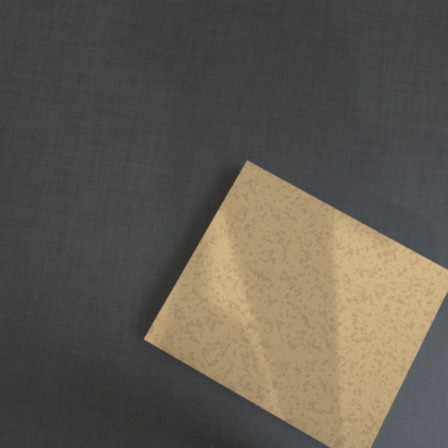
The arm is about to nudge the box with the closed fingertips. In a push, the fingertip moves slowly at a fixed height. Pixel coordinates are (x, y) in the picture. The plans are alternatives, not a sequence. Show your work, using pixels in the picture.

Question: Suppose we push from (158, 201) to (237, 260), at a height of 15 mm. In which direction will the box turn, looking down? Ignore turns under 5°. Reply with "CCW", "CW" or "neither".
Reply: Center of mass: (298, 307)
The line of the push goes through the center of mass.
That leaves almost no lever to turn it.
Answer: neither

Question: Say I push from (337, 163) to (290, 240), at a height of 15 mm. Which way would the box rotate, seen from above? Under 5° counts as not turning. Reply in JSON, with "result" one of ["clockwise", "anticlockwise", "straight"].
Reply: Center of mass: (298, 307)
Looking along the push, its line passes 21 mm right of the center of mass.
Pushing on the right turns it counterclockwise.
Answer: {"result": "anticlockwise"}

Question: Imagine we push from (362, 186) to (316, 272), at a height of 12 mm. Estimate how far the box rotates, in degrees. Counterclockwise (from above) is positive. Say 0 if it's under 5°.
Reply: Center of mass: (298, 307)
Looking along the push, its line passes 1 mm right of the center of mass.
That leaves almost no lever to turn it.
Answer: 0
